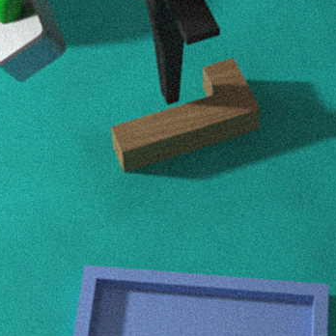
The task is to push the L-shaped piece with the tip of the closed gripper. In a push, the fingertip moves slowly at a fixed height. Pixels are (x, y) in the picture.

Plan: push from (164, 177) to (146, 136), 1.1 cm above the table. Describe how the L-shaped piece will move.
It slides, and turns clockwise by about 20° (seen from above).

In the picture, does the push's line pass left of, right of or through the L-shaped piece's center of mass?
Left of it

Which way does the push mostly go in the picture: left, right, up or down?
up
